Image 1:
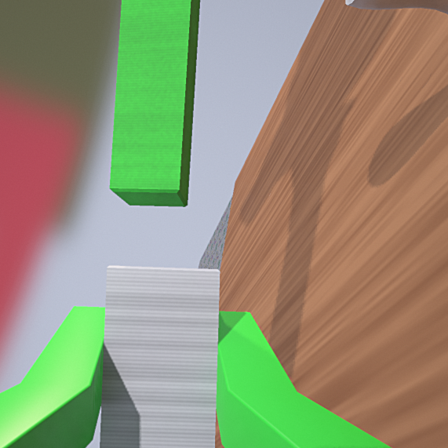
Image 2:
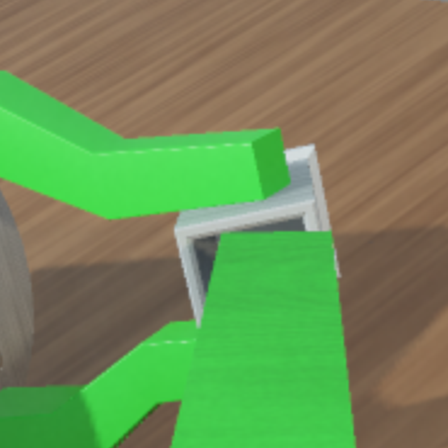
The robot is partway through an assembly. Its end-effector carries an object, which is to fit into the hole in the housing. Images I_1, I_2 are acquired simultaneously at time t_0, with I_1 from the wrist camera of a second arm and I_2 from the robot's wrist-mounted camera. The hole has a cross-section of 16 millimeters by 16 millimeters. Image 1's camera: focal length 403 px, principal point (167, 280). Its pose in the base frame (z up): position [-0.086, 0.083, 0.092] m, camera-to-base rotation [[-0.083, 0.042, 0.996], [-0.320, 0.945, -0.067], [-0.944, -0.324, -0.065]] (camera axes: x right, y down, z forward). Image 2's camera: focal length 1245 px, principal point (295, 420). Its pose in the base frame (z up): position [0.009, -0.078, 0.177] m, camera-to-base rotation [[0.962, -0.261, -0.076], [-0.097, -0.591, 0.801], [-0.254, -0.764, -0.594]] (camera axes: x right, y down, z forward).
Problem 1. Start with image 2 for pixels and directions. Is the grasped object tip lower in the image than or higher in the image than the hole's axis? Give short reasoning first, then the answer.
Tip at (278, 284), hole at (259, 284)
Gap along the axis ≈ 15.3 mm
Pushed straight in, it lands at (277, 257)
Its miss has a component of 26.3 px up in the image
Scale that way ≈ 6.95 px/mm
Offset = 26.3 / 6.95 = 3.8 mm
Answer: Higher
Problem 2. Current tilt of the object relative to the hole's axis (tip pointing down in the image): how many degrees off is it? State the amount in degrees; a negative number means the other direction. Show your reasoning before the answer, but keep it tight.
Tip at (278, 284)
50 mm back along its center line: (270, 433)
If it were straight, that would be at (279, 417)
The difference has a component of 16.1 px down in the image
At about 10.22 px/mm, that's 16.1 / 10.22 = 1.6 mm
Its rear end leans asin(1.6 / 50) = 2° that way, so its tip points up in the image
Answer: -2
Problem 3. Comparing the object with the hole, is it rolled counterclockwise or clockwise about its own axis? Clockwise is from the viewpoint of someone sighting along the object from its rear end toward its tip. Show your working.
Across its tip, its midline runs from (228, 285) to (328, 283)
Matched to the hole, that would run from (229, 294) to (327, 274)
So it's rolled about 10° clockwise
Answer: Clockwise
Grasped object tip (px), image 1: (151, 199)
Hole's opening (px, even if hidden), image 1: (163, 270)
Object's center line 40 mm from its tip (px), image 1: (162, 14)
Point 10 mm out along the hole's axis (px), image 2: (258, 302)
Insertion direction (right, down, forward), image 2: [-0.02, -0.35, 0.94]
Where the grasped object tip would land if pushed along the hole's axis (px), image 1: (148, 271)
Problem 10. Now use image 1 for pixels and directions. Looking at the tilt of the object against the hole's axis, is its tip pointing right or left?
Left
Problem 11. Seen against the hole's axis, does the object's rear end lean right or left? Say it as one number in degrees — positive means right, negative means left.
2
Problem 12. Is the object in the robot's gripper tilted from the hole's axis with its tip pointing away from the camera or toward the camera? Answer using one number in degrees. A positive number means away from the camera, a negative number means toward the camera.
1
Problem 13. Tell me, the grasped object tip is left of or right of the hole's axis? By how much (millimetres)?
Left, 3.1 mm
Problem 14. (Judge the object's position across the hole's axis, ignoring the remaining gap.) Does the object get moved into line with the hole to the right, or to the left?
right
